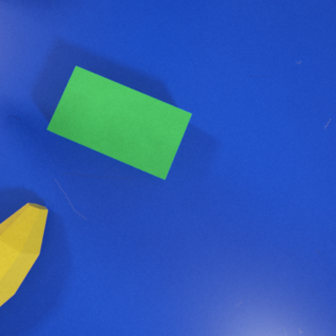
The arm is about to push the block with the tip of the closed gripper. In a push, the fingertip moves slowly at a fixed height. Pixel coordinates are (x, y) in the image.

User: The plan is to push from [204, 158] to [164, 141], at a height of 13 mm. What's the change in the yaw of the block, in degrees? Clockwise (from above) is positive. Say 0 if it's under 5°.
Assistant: 0
